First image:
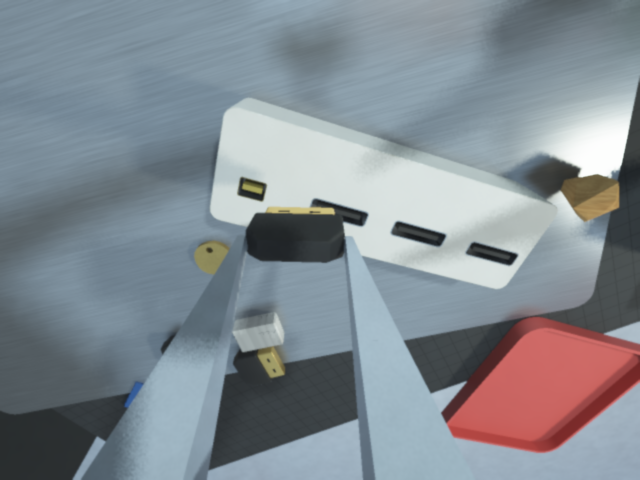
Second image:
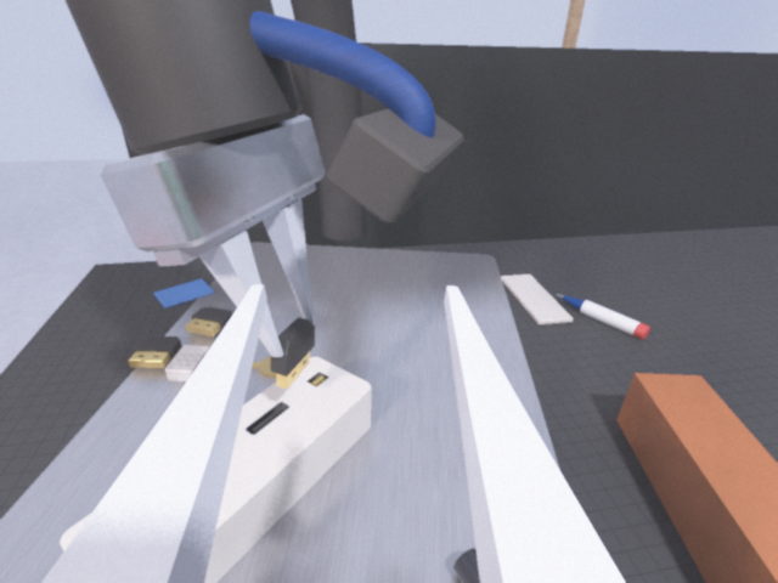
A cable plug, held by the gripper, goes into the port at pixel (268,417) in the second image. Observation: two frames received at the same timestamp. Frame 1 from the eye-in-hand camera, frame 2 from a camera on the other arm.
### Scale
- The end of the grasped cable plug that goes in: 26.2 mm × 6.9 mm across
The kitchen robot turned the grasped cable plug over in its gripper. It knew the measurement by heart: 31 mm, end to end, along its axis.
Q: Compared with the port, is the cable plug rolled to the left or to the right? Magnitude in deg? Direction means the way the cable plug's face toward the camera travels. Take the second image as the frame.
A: 16° right

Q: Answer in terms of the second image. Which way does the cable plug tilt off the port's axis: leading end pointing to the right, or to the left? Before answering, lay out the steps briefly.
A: Leading end at (293, 373)
30 mm back along its center line: (293, 330)
If it were straight, that would be at (289, 330)
The difference has a component of 4.6 px to the right
At about 1.92 px/mm, that's 4.6 / 1.92 = 2.4 mm
Its back end leans asin(2.4 / 30) = 5° that way, so its leading end points to the left
Final answer: left

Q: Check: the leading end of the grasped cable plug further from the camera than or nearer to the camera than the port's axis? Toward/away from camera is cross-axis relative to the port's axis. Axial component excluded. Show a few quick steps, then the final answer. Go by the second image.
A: The second image: leading end at (293, 373), port at (268, 417)
The first image: leading end at (300, 215), port at (339, 212)
Let g be the gap along the axis, d the offset away from the second image's camera, and s the offset to the right in the second image
s ≈ 17.0 mm
In the second image it looks 20.7 mm out along the axis: 0.72 g + 0.7 d - 0.03 s = 20.7
In the first image it looks -15.0 mm across the axis (right is positive): -0.91 d - 0.42 s = -15.0
Solving: g = 21.1 mm, d = 8.6 mm
Final answer: further

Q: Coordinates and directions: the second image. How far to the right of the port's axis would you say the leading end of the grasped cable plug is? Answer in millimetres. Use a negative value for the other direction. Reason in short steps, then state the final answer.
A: Leading end at (293, 373), port at (268, 417)
Gap along the axis ≈ 21.2 mm
Pushed straight in, it lands at (296, 401)
Its miss has a component of 30.6 px to the right
Scale that way ≈ 1.8 px/mm
Offset = 30.6 / 1.8 = 17.0 mm
Final answer: 17.0
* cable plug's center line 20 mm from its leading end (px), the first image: (296, 236)
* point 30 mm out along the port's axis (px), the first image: (344, 245)
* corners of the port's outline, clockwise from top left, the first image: (313, 198), (368, 213), (363, 226), (309, 212)
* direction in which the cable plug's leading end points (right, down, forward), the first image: [0.01, -0.43, 0.90]
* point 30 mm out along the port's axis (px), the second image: (261, 376)
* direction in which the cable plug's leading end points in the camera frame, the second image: [-0.10, 0.87, 0.49]
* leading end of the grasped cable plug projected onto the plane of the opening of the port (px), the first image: (301, 195)

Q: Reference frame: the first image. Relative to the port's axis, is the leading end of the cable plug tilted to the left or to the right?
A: right

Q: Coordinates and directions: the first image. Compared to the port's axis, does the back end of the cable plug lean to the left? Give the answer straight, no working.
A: yes
